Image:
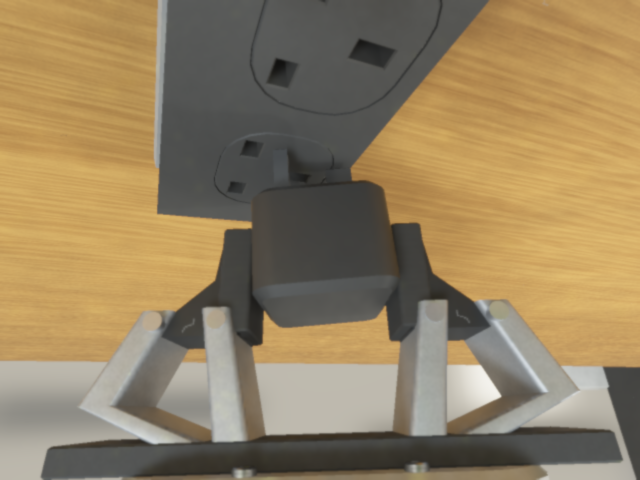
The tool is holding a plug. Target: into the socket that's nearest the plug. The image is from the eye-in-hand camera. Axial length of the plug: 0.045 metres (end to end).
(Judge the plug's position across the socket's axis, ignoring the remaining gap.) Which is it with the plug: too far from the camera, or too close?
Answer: Too close to the camera, 1.3 mm.
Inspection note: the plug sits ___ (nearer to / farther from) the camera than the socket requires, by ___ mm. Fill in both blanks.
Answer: Nearer to, 1.3 mm
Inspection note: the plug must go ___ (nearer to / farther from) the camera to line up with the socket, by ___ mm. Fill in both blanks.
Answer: Farther from, 1.3 mm
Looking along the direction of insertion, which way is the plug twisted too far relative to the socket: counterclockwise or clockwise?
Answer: counterclockwise
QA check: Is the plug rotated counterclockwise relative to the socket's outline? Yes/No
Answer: Yes
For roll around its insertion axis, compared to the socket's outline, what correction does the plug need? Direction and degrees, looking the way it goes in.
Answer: Clockwise 24°
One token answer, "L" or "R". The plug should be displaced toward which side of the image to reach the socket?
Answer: L
